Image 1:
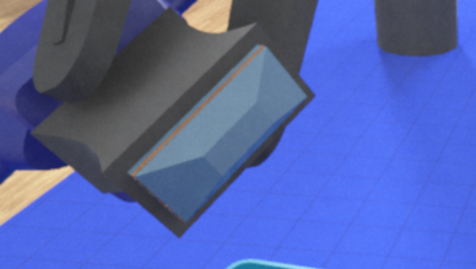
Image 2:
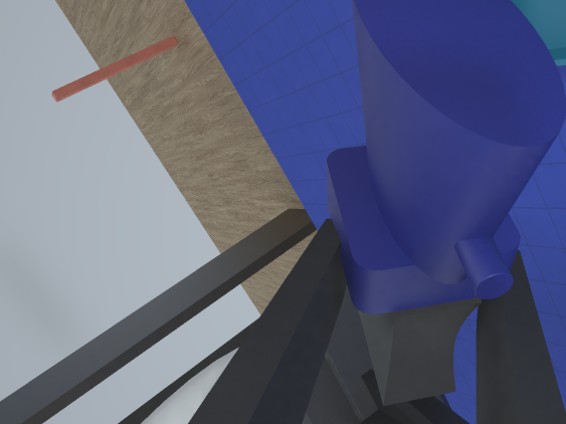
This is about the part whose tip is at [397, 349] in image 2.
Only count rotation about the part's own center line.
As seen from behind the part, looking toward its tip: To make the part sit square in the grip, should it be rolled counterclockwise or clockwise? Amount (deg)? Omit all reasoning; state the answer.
23 deg clockwise
